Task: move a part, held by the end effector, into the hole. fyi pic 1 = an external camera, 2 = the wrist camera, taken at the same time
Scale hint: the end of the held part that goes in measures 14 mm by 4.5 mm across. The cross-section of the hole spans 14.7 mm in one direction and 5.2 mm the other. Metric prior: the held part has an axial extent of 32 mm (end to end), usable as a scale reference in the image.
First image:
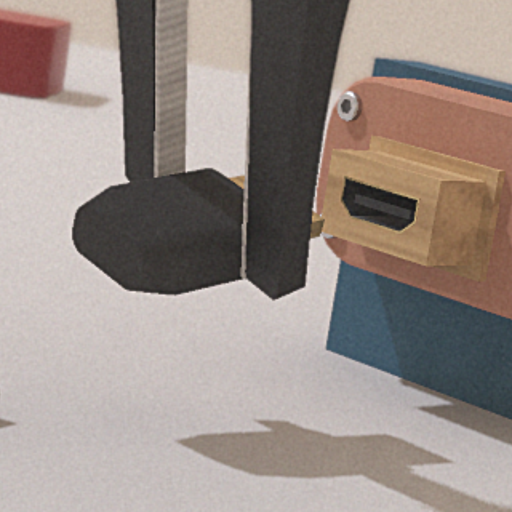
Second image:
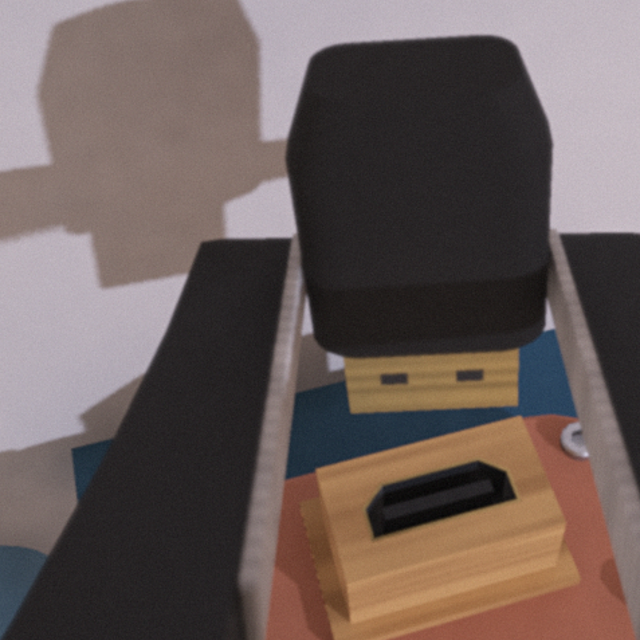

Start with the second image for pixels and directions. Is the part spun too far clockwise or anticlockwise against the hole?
clockwise
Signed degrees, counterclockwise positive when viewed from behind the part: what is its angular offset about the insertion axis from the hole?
-15
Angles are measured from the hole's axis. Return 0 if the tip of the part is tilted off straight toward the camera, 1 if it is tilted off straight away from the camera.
0
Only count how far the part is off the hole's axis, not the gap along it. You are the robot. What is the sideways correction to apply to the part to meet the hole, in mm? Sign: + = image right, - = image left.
+0.9 mm
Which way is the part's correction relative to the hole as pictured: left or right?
Right
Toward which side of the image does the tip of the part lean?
Right
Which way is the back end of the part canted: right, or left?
It's canted left.
